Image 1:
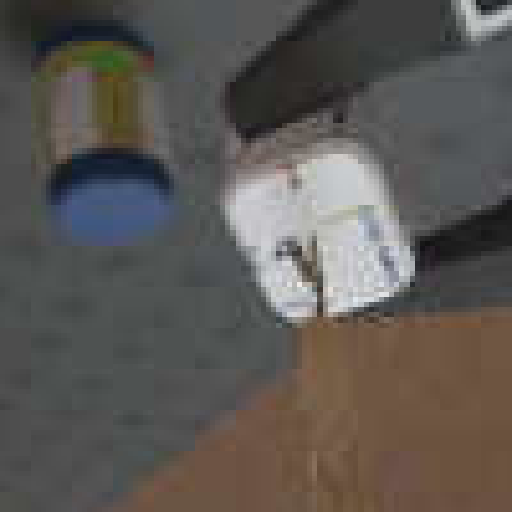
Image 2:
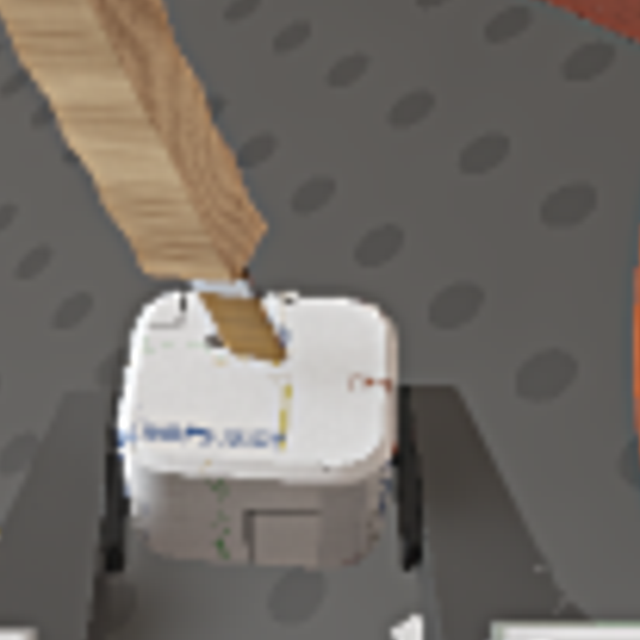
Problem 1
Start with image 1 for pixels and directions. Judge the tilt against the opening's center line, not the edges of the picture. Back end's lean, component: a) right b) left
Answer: a
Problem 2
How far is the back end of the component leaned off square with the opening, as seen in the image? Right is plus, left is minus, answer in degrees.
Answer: 7°
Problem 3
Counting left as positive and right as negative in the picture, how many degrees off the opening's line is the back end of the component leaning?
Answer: -7°
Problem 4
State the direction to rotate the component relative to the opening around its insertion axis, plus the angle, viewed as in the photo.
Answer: counterclockwise, 21°
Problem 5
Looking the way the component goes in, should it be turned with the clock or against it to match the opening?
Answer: Against it
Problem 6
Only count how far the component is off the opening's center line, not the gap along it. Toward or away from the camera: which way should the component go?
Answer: Away from the camera
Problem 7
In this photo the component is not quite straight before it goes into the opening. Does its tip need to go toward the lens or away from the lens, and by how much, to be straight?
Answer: Away from the lens, 18°
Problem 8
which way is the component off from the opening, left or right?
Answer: right
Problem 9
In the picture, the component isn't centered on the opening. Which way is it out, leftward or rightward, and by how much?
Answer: Rightward, 1.7 mm
